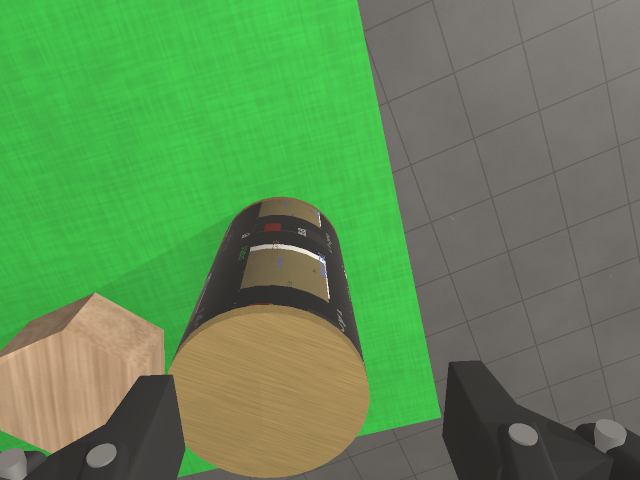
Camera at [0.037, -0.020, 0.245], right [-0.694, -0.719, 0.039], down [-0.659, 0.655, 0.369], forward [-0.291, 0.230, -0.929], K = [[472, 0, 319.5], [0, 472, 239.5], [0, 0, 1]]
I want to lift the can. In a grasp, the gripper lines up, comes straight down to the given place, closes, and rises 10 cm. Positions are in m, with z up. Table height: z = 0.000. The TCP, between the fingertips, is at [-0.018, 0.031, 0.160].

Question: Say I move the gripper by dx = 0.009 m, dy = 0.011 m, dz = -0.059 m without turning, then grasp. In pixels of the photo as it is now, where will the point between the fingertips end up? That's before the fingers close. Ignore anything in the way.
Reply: [268, 291]

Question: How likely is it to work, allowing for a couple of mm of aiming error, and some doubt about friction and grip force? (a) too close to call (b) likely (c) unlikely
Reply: a

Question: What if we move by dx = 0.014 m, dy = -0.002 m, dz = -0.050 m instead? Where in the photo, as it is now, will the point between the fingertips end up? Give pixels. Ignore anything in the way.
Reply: [281, 267]

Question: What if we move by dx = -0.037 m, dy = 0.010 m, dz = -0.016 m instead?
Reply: [378, 459]
